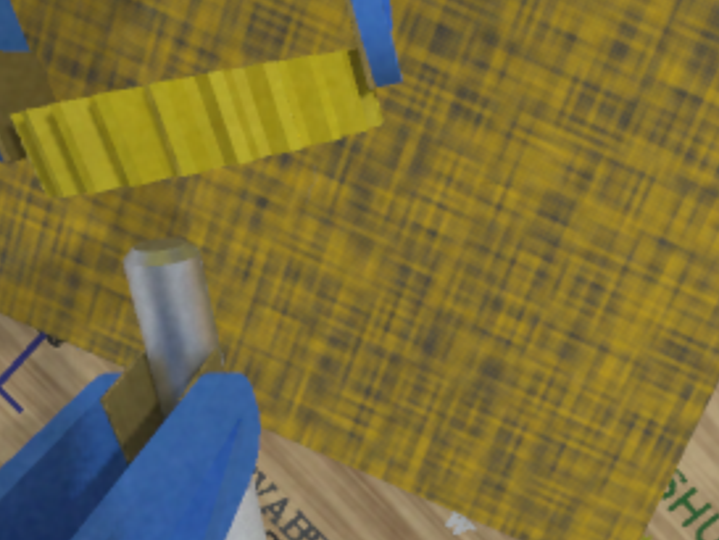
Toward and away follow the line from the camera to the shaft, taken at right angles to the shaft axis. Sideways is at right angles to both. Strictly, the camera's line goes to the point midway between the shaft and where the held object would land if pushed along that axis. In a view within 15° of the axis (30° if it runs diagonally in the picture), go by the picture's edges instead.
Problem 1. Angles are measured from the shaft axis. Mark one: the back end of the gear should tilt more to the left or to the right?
right
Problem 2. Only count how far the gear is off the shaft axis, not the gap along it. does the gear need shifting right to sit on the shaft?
no
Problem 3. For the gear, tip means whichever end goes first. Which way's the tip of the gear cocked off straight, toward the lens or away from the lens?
Toward
